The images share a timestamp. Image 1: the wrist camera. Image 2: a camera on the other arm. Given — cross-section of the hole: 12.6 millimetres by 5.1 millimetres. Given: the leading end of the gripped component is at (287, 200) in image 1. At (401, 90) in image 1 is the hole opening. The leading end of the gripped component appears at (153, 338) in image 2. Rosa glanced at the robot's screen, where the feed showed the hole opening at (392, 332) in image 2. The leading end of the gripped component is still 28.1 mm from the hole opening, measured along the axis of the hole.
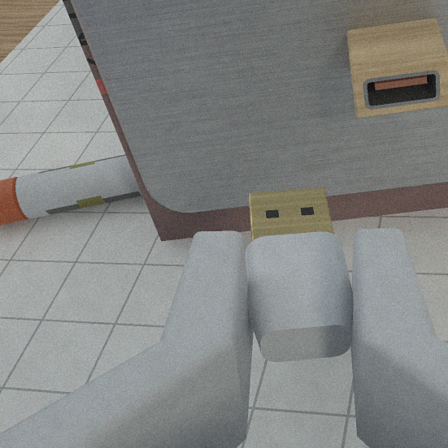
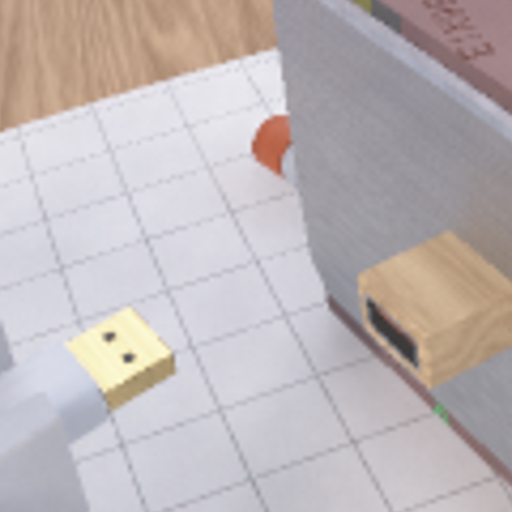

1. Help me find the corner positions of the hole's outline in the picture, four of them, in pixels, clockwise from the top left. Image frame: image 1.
(366, 82), (435, 73), (436, 97), (369, 106)

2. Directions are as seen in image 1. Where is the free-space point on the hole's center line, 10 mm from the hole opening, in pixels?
(407, 120)

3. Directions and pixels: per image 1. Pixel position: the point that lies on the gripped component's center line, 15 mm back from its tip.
(295, 266)

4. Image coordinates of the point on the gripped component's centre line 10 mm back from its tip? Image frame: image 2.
(96, 372)

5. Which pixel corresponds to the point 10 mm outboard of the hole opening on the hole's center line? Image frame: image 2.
(332, 362)

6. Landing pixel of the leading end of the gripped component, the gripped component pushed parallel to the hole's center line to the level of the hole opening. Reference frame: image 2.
(317, 259)

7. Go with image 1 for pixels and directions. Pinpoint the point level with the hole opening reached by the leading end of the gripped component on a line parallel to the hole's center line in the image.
(289, 104)

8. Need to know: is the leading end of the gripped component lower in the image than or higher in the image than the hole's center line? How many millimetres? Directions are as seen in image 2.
14.4 mm higher

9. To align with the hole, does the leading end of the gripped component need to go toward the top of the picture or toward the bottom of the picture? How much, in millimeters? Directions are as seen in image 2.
14.4 mm down

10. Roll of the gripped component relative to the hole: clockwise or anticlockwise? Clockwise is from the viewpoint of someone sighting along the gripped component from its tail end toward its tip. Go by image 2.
Clockwise

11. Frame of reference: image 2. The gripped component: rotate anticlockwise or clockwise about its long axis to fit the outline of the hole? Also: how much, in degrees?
7.8 degrees anticlockwise

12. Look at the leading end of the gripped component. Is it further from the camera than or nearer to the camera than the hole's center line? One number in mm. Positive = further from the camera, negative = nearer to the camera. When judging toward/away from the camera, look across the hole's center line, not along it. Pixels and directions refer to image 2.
+15.5

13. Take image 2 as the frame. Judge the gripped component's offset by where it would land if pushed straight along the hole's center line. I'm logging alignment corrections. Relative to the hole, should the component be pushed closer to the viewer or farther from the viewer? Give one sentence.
It should be pushed closer to the viewer.

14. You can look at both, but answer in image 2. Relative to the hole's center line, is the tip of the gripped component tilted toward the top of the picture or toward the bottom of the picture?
Up

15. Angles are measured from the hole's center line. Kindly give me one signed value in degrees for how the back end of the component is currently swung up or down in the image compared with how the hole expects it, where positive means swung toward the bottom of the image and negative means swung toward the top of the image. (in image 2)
+3.9°

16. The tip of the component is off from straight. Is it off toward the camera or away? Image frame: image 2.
away

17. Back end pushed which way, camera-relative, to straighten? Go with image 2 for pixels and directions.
Away from the camera.

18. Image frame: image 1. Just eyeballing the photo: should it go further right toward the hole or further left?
It should go further right.

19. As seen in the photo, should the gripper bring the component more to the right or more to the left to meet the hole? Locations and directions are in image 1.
It should bring it more to the right.

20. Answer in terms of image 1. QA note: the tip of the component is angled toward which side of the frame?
Left

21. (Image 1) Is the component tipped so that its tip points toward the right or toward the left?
Its tip points toward the left.
